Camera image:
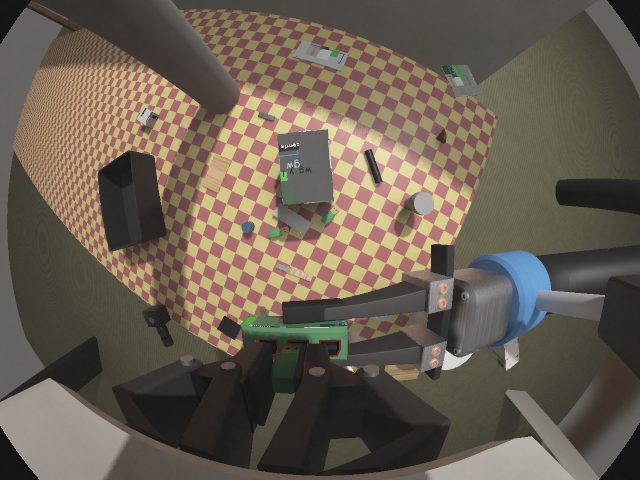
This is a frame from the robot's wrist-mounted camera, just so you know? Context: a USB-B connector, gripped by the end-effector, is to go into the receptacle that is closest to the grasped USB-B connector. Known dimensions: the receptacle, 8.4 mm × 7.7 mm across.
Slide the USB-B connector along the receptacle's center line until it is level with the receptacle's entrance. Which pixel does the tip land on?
[294, 348]
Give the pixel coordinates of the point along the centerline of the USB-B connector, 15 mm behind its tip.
[289, 366]
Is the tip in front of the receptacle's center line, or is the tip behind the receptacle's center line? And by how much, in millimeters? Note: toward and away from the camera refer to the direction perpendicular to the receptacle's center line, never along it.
0.7 mm behind
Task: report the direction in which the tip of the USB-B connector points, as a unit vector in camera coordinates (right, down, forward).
[0.04, 0.00, 1.00]
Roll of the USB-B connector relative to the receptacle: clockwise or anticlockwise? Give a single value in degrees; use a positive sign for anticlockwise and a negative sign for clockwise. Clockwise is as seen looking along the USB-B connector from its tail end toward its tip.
0
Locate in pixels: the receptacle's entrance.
[298, 348]
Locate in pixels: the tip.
[294, 349]
